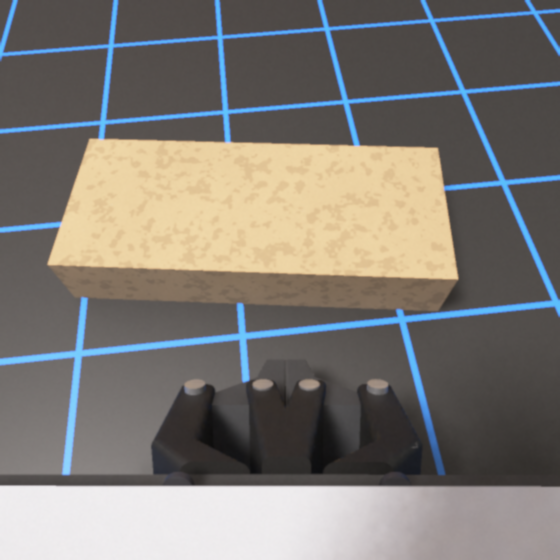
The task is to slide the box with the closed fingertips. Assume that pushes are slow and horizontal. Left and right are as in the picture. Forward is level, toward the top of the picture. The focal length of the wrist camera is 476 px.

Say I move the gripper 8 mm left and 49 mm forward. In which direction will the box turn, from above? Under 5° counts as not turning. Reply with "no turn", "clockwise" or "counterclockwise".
no turn
